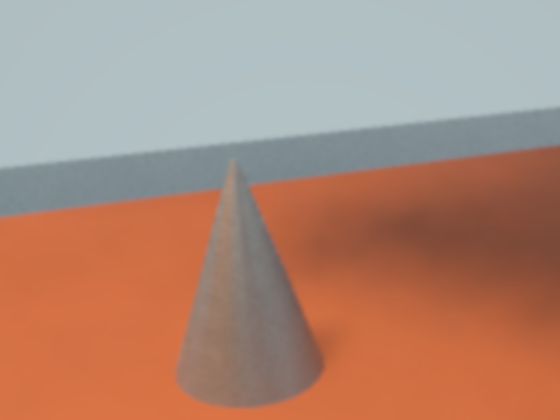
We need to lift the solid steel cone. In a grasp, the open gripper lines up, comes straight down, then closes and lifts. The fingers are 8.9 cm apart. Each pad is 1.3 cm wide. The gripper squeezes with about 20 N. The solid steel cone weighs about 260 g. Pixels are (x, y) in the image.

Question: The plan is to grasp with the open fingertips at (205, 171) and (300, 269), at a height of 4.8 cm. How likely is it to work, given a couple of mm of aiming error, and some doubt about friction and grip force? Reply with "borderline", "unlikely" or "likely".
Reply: likely
